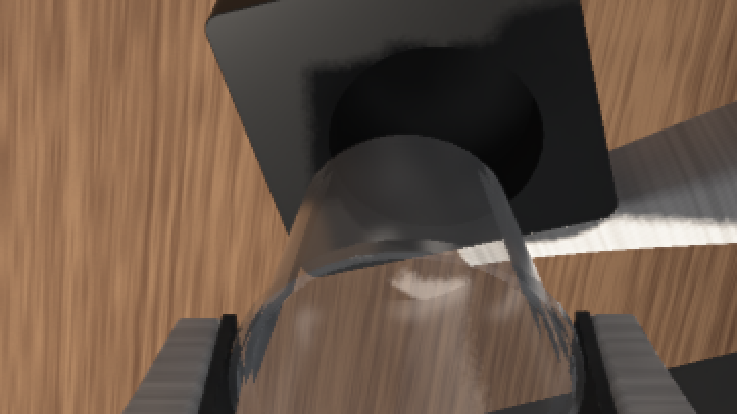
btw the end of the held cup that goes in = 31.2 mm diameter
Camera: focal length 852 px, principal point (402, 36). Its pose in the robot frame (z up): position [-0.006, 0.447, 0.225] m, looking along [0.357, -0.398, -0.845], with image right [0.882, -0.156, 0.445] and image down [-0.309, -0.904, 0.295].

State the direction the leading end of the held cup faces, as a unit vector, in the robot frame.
[0.45, 0.05, -0.89]

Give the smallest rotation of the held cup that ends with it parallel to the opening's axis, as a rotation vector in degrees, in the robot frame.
[0, 0, 0]

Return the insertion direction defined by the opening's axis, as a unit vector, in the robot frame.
[0.45, 0.05, -0.89]

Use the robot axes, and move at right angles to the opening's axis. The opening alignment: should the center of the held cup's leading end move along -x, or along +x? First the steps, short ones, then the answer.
Move right ≈ 5.3 mm, along [0.89, -0.12, 0.45]
Move to the far side ≈ -6.9 mm, along [-0.08, -0.99, -0.10]
x: 5.3 × 0.89 + -6.9 × -0.08 = 5.3 mm
Answer: +x

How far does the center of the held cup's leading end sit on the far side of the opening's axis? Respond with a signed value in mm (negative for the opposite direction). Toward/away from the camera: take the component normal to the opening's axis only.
6.9

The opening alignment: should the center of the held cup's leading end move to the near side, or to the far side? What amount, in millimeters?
near side, 6.9 mm

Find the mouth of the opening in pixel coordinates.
(436, 141)

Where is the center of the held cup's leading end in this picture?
(404, 222)

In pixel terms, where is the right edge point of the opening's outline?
(543, 137)

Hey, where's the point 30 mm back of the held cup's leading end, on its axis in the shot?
(406, 384)

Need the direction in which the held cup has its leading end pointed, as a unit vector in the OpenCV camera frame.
[0.00, -0.45, 0.89]

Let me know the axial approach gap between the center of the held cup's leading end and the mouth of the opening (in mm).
10.9 mm

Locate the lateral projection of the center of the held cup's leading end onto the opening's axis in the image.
(439, 183)
